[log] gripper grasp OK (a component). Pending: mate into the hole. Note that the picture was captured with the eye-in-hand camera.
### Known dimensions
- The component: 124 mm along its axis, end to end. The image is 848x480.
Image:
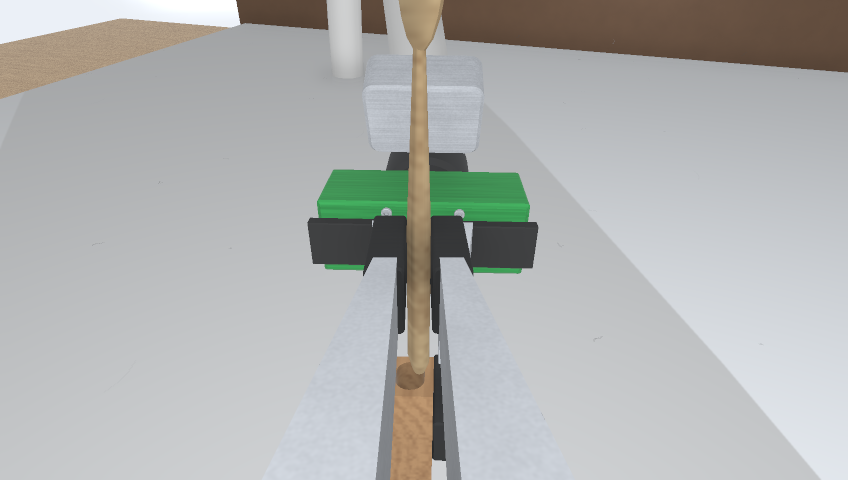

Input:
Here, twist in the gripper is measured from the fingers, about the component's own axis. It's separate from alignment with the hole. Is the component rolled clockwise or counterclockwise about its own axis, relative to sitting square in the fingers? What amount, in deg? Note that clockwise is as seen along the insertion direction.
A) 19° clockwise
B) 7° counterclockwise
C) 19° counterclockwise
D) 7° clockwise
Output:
C
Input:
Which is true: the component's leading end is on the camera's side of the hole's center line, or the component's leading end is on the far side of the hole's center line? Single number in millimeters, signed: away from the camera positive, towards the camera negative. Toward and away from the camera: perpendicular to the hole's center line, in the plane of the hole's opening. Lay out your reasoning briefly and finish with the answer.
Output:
Leading end at (418, 368), hole at (410, 375)
Gap along the axis ≈ 3.9 mm
Pushed straight in, it lands at (418, 379)
Its miss has a component of 4.1 px towards the camera
Scale that way ≈ 2.41 px/mm
Offset = 4.1 / 2.41 = 1.7 mm
=> -1.7
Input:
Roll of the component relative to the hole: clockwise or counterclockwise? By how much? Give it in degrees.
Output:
Counterclockwise, 22°
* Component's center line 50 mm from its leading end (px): (418, 198)
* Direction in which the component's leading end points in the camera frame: [-0.01, 0.91, 0.41]
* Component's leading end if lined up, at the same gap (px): (410, 364)
